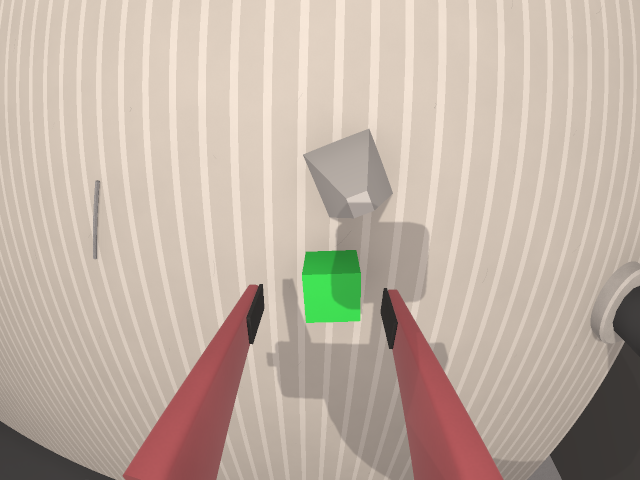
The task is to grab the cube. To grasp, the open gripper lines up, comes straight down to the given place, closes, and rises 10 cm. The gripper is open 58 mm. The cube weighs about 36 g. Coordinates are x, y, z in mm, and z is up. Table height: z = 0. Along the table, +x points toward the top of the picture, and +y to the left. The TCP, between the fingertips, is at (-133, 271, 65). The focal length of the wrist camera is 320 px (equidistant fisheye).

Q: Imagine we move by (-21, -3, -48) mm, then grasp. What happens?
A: It's held firmly, and lifts cleanly.

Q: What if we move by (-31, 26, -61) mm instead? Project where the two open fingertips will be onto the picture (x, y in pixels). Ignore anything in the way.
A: (247, 287) and (328, 291)

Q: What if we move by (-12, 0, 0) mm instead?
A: (265, 316) and (379, 320)

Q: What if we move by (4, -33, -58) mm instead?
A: (330, 244) and (417, 247)
